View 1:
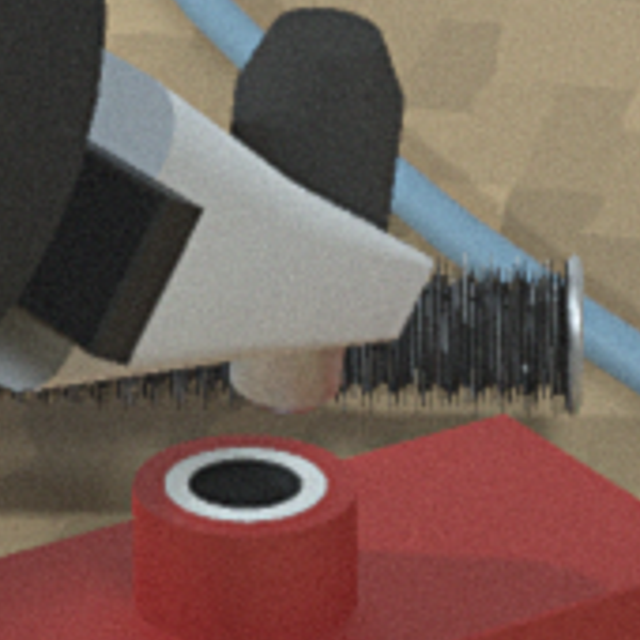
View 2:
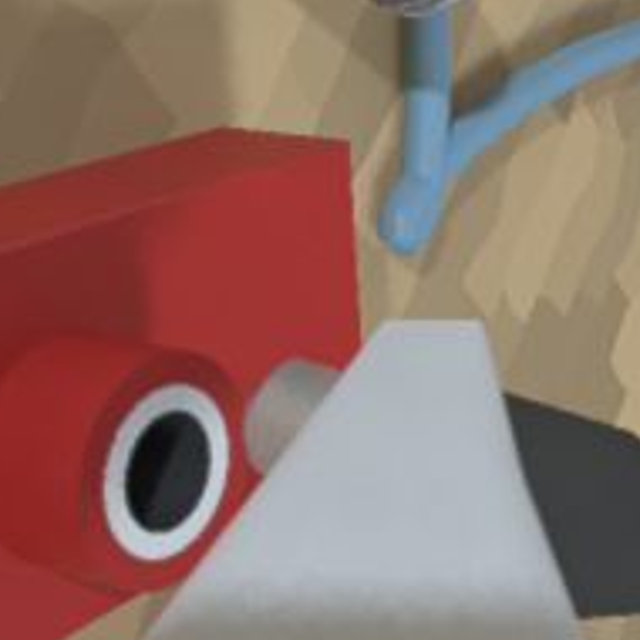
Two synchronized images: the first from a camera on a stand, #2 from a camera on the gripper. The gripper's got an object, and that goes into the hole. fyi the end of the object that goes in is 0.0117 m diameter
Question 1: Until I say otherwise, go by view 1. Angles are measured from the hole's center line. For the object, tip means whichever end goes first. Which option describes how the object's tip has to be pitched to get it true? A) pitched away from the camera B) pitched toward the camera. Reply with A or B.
B
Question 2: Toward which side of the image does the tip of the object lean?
Left
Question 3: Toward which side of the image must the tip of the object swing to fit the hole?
Right
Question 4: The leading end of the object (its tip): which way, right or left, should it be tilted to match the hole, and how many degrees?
Right, 6°
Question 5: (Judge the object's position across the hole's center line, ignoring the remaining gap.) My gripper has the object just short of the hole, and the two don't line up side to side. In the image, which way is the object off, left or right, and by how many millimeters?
Right, 3.9 mm
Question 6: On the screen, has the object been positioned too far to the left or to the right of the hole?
It has been positioned too far to the right.
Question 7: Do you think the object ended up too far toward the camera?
No
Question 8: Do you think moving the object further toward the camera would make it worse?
No
